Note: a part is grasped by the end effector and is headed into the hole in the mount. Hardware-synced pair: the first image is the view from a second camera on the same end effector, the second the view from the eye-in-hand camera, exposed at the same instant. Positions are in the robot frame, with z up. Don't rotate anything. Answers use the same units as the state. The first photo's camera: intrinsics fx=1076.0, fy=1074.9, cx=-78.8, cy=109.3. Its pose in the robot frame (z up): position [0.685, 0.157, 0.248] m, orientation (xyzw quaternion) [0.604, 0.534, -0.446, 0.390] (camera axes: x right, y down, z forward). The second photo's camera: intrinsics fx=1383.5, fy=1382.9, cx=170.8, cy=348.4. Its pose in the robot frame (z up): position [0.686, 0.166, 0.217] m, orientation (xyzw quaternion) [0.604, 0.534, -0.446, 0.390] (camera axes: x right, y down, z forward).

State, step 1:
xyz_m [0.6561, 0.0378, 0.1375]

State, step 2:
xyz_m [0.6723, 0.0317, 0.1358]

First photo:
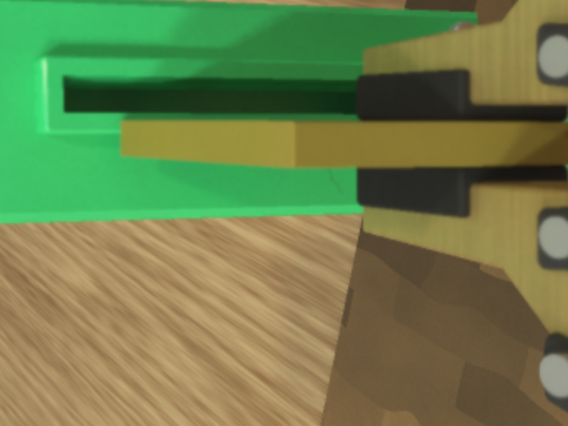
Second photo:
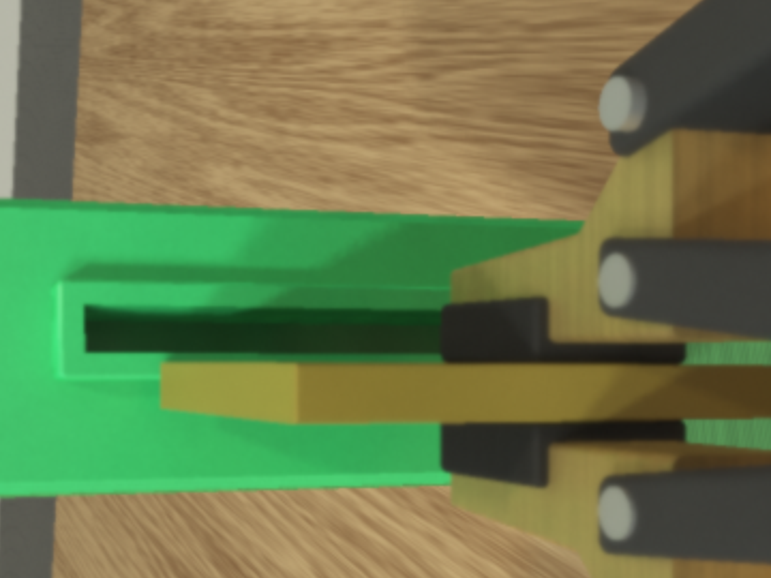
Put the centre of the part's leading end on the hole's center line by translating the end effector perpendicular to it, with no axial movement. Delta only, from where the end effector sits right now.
[-0.0067, 0.0002, 0.0088]
